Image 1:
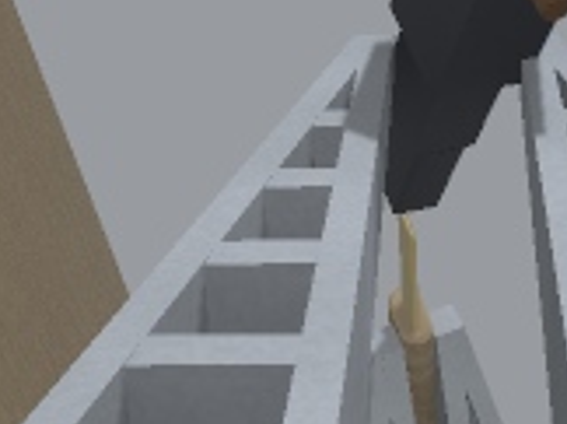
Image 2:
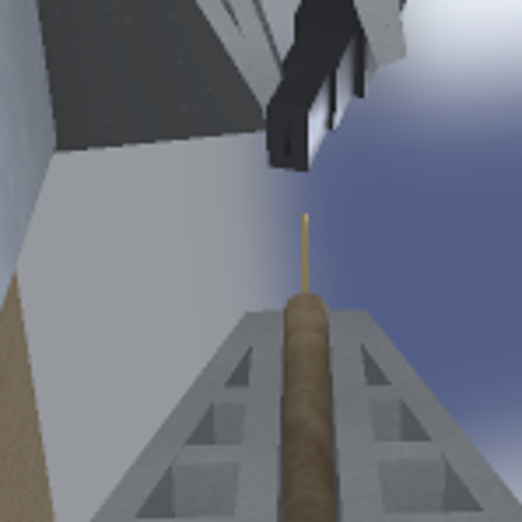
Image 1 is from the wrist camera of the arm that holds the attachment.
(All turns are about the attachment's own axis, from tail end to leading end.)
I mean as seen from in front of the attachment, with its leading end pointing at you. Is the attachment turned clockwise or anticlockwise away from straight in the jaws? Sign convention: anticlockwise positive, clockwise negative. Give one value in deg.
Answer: -23

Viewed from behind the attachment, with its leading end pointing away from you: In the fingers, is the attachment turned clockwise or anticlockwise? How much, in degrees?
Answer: anticlockwise, 23°

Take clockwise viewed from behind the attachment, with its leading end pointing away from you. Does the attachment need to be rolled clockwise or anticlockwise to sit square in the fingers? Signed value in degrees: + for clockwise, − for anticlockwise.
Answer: 23
